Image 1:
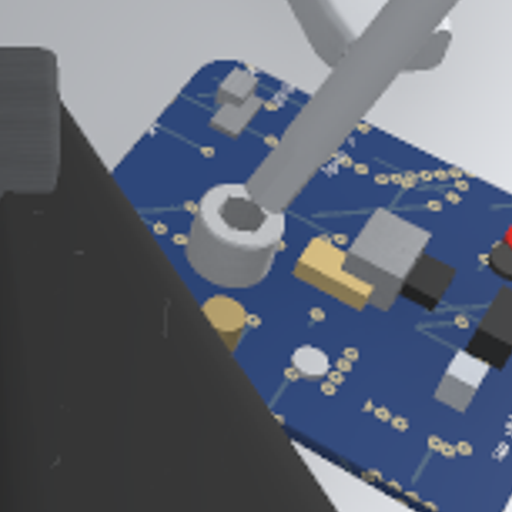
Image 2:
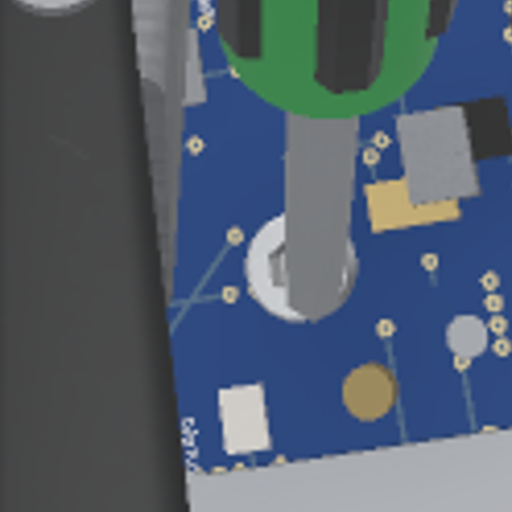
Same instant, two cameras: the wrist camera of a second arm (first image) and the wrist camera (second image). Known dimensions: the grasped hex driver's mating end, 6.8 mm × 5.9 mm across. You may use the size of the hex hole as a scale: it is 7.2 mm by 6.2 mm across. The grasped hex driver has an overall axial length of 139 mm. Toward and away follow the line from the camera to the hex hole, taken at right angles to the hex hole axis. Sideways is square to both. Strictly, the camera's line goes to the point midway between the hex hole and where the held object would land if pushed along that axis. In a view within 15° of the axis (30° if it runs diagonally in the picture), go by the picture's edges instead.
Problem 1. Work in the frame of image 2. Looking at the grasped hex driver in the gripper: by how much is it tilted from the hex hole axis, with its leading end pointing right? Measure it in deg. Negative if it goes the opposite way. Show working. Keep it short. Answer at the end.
Leading end at (313, 293)
50 mm back along its center line: (323, 107)
If it were straight, that would be at (226, 307)
The difference has a component of 89.7 px right
At about 10.96 px/mm, that's 89.7 / 10.96 = 8.2 mm
Its tail end leans asin(8.2 / 50) = 9° that way, so its leading end points left
=> -9

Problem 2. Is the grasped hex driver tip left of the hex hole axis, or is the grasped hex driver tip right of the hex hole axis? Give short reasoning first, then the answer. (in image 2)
Leading end at (313, 293), hex hole at (295, 267)
Gap along the axis ≈ 8.3 mm
Pushed straight in, it lands at (324, 291)
Its miss has a component of 28.3 px right
Scale that way ≈ 8.37 px/mm
Offset = 28.3 / 8.37 = 3.4 mm
=> Right

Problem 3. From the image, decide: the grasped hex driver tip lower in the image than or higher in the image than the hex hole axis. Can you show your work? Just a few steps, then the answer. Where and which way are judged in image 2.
Leading end at (313, 293), hex hole at (295, 267)
Gap along the axis ≈ 8.3 mm
Pushed straight in, it lands at (324, 291)
Its miss has a component of 24.6 px down in the image
Scale that way ≈ 8.92 px/mm
Offset = 24.6 / 8.92 = 2.8 mm
=> Lower

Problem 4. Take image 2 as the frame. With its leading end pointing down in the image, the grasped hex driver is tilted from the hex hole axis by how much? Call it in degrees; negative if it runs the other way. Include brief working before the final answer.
Leading end at (313, 293)
50 mm back along its center line: (323, 107)
If it were straight, that would be at (226, 307)
The difference has a component of 201.4 px up in the image
At about 11.57 px/mm, that's 201.4 / 11.57 = 17.4 mm
Its tail end leans asin(17.4 / 50) = 20° that way, so its leading end points down in the image
=> 20

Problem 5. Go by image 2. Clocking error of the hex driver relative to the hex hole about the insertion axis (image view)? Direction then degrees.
CW 7 deg

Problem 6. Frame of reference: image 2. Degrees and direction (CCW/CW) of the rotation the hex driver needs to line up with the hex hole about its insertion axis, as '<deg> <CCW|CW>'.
7 CCW
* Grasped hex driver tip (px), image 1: (264, 198)
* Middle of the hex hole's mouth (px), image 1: (241, 214)
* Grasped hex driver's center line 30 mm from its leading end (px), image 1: (394, 36)
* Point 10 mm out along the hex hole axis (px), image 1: (258, 166)
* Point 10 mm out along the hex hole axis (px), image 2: (281, 268)
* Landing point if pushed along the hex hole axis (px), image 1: (250, 237)

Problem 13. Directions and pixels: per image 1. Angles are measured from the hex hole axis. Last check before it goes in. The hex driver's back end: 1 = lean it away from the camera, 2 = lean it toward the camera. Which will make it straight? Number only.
2

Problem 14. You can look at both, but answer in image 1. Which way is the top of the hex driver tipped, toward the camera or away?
away
